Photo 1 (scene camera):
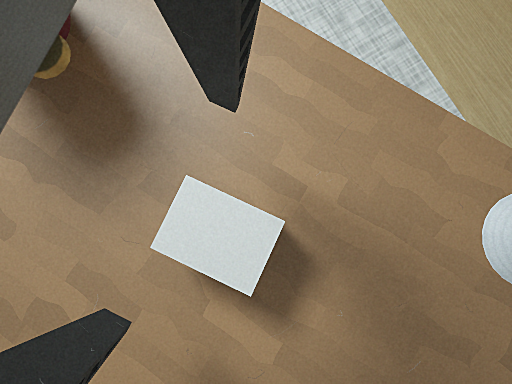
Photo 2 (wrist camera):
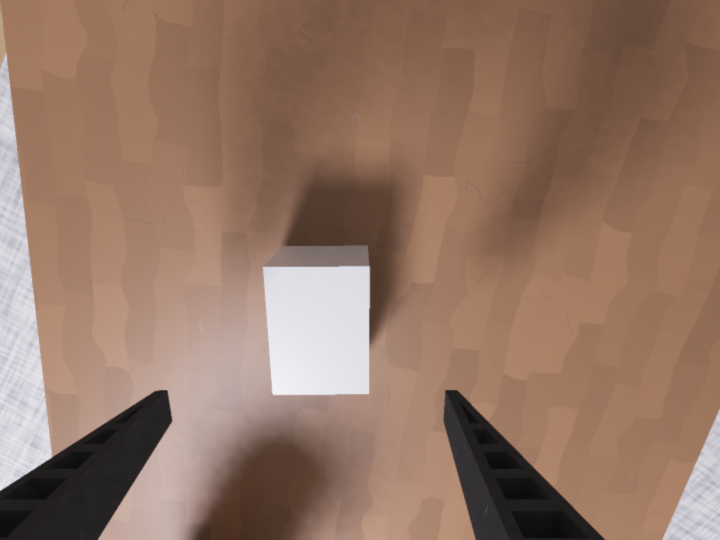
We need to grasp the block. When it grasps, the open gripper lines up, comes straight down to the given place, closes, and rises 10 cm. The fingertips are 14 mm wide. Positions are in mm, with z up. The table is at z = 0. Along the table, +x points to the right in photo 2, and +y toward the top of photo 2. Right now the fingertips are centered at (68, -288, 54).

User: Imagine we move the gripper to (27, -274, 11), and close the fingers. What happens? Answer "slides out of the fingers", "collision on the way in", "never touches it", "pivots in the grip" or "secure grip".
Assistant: collision on the way in
